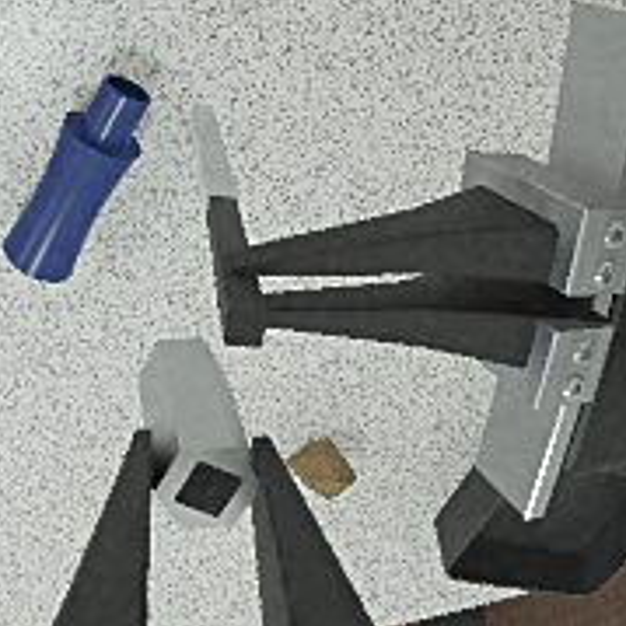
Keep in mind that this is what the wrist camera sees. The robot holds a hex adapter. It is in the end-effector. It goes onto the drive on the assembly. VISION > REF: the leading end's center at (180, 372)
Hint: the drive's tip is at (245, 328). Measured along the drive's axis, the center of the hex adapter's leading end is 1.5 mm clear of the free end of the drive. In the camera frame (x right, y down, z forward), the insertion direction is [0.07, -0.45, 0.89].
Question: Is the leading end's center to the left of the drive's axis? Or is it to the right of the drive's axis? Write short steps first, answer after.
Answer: Leading end at (180, 372), drive at (245, 328)
Gap along the axis ≈ 1.5 mm
Pushed straight on, it lands at (180, 367)
Its miss has a component of 68.7 px to the left
Scale that way ≈ 6.34 px/mm
Offset = 68.7 / 6.34 = 10.8 mm
Answer: Left

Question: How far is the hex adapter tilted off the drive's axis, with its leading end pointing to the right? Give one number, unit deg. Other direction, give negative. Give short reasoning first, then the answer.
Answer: Leading end at (180, 372)
30 mm back along its center line: (205, 477)
If it were straight, that would be at (183, 481)
The difference has a component of 22.5 px to the right
At about 7.81 px/mm, that's 22.5 / 7.81 = 2.9 mm
Its rear end leans asin(2.9 / 30) = 6° that way, so its leading end points to the left
Answer: -6

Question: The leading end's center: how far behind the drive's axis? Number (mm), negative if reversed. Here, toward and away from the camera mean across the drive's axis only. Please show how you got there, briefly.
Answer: Leading end at (180, 372), drive at (245, 328)
Gap along the axis ≈ 1.5 mm
Pushed straight on, it lands at (180, 367)
Its miss has a component of 31.9 px away from the viewer
Scale that way ≈ 5.69 px/mm
Offset = 31.9 / 5.69 = 5.6 mm
Answer: +5.6

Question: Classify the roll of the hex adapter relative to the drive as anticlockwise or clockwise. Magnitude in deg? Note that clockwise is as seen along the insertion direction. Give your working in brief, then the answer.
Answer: Across its leading end, its midline runs from (147, 357) to (213, 386)
Matched to the drive, that would run from (142, 371) to (218, 373)
So it's rolled about 25° clockwise
Answer: Clockwise, 25°
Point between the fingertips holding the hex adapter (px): (200, 450)
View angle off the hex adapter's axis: 28°
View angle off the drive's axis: 26°
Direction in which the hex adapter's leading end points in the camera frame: [-0.03, -0.43, 0.90]
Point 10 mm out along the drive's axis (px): (250, 357)
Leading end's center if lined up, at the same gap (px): (246, 332)
